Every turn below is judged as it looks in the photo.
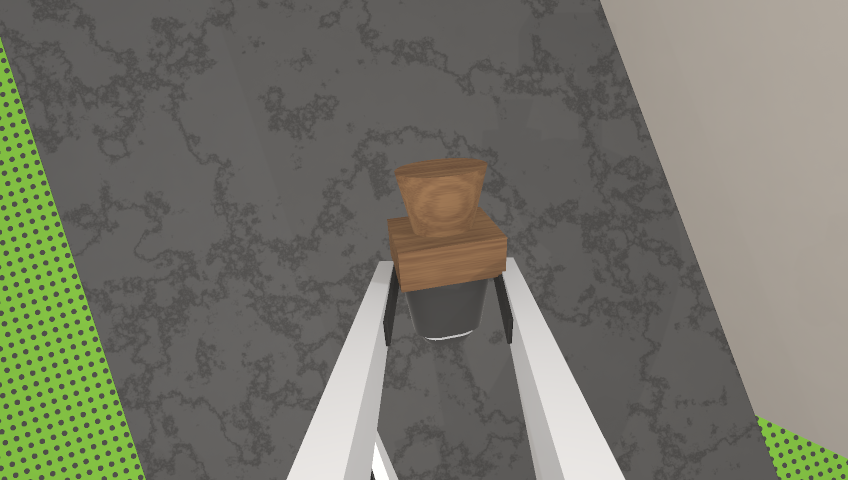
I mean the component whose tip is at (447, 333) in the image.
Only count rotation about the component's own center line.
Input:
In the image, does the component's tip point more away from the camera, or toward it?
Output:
Away
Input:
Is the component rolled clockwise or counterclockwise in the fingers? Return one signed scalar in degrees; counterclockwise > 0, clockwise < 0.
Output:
13.7
